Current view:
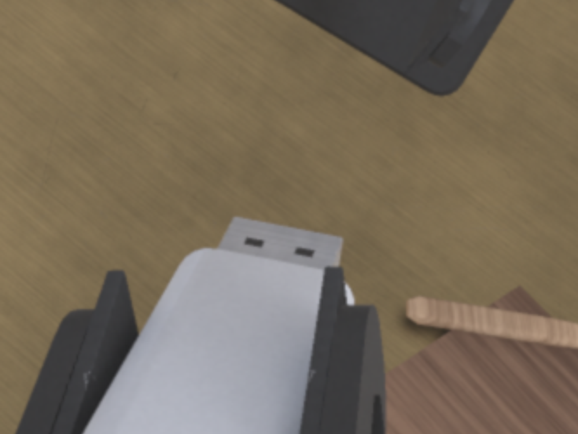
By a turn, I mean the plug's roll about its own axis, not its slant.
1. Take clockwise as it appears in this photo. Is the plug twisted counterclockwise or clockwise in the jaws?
clockwise
